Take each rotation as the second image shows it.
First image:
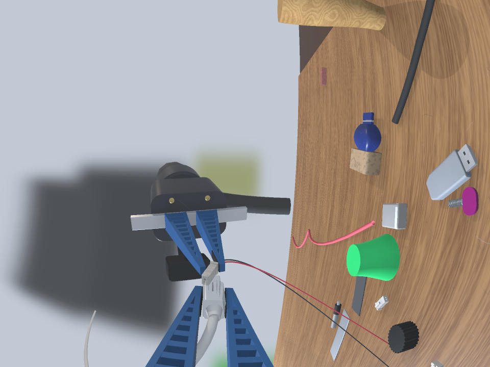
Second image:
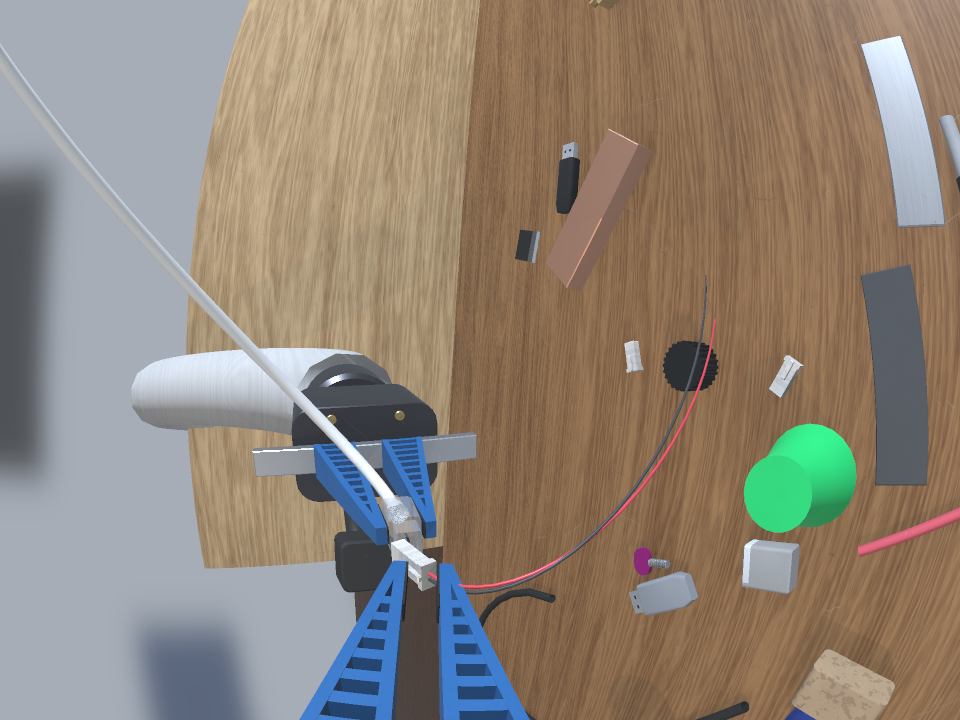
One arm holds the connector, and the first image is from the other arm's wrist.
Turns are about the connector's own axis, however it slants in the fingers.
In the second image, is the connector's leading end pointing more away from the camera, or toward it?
away
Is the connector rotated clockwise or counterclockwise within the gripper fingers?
counterclockwise
